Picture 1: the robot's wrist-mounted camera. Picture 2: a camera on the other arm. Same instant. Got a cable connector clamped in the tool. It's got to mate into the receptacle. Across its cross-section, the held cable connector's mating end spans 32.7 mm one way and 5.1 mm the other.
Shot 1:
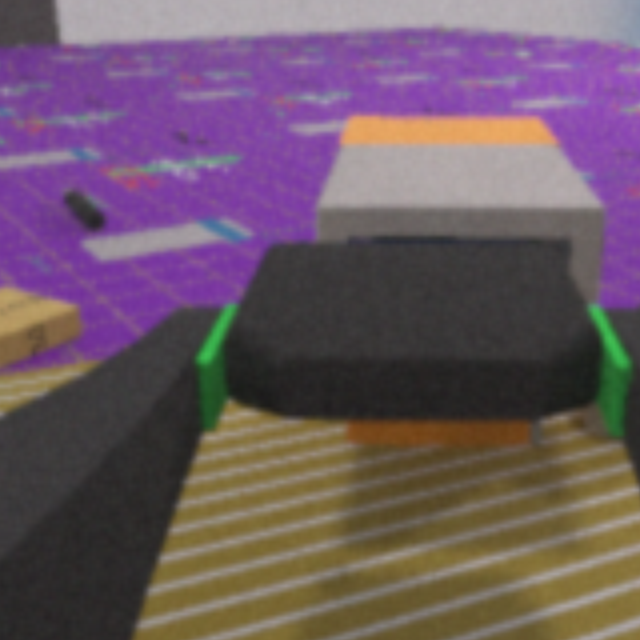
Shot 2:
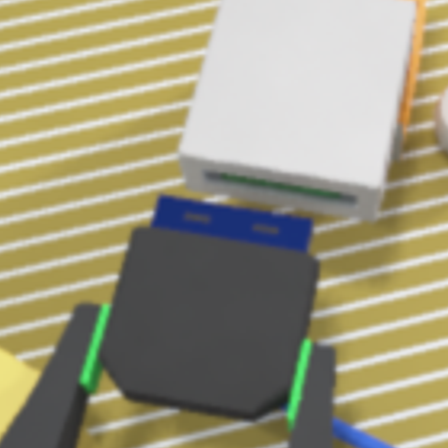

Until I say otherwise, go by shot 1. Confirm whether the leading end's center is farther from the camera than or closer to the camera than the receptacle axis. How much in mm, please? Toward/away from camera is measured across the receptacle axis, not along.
2.7 mm closer
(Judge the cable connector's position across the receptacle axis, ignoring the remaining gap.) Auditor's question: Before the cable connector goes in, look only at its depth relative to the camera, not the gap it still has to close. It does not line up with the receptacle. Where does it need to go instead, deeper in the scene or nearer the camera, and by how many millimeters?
Deeper in the scene, 2.7 mm
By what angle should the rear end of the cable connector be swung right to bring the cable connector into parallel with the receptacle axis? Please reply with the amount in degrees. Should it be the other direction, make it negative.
0
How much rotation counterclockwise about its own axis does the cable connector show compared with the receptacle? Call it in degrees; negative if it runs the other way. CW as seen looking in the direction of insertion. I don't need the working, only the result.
0
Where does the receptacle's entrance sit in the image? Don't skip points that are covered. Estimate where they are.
(459, 255)
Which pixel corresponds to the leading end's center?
(411, 258)
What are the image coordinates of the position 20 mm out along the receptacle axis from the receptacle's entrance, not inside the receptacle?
(466, 301)
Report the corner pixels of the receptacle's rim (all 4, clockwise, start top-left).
(347, 236), (572, 237), (569, 274), (348, 273)
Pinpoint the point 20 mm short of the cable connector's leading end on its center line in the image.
(411, 306)
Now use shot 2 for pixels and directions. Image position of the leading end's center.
(237, 211)
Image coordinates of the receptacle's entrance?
(279, 189)
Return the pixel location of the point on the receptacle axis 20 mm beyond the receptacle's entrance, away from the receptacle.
(259, 272)
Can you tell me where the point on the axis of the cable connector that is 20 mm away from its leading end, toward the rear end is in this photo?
(215, 297)
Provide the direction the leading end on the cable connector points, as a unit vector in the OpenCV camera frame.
[0.17, -0.91, 0.37]
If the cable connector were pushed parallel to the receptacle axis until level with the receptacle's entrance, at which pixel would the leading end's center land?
(245, 178)
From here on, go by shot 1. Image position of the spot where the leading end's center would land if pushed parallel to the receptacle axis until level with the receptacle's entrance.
(411, 242)
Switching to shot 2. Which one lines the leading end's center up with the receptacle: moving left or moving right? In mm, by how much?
7.4 mm right
